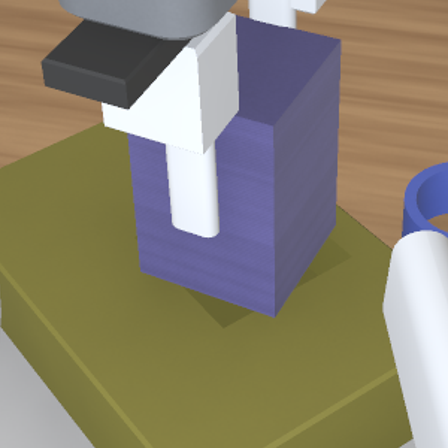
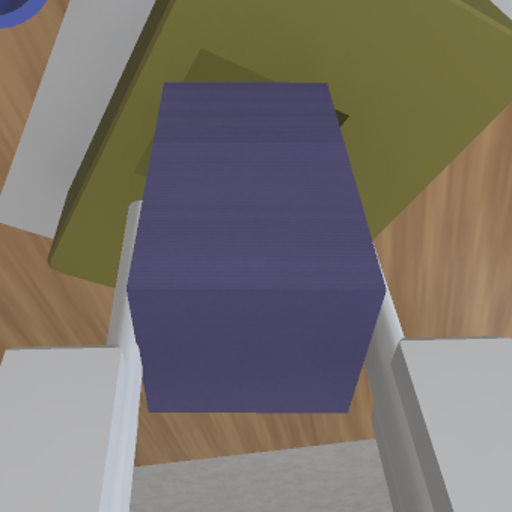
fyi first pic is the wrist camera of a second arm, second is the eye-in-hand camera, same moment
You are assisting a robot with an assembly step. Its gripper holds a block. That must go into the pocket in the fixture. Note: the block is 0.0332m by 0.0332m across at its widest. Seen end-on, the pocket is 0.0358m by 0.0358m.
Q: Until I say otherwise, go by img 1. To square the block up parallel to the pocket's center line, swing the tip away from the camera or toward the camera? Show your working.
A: If it were straight, the block would be seen about 46° from end-on
It's seen about 48° from end-on
Its back end leans 48 - 46 = 2° away from the camera, so its tip points toward the camera
Answer: Away
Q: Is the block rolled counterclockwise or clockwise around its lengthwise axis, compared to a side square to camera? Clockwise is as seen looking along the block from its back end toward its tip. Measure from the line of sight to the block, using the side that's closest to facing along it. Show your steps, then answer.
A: Across its tip, its midline runs from [175, 227] to [306, 269]
Square to the camera, that would run from [166, 249] to [312, 246]
So it's rolled about 27° clockwise
Answer: Clockwise
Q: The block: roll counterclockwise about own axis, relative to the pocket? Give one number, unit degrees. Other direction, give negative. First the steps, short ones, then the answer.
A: Across its tip, its midline runs from [175, 227] to [306, 269]
Matched to the pocket, that would run from [197, 210] to [284, 288]
So it's rolled about 27° counterclockwise
Answer: 27
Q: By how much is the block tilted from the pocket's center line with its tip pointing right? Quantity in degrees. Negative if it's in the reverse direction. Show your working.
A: Tip at [239, 248]
30 mm back along its center line: [236, 143]
If it were straight, that would be at [235, 146]
The difference has a component of 1.4 px right
At about 4.69 px/mm, that's 1.4 / 4.69 = 0.3 mm
Its back end leans asin(0.3 / 30) = 1° that way, so its tip points left
Answer: -1
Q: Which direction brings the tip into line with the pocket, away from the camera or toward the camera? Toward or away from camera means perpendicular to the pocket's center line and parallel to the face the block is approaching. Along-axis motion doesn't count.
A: Away
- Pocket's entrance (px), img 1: [241, 246]
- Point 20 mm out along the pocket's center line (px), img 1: [238, 180]
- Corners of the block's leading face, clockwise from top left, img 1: [208, 186], [335, 225], [274, 317], [140, 271]
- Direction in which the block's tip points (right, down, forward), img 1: [0.06, 0.81, 0.59]
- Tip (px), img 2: [243, 146]
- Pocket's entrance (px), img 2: [237, 145]
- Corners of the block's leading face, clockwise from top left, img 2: [164, 81], [327, 82], [310, 200], [173, 200]
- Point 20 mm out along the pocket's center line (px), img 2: [242, 207]
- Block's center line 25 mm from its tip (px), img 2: [246, 229]
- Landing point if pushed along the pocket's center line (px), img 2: [243, 144]
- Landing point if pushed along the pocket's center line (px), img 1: [239, 250]
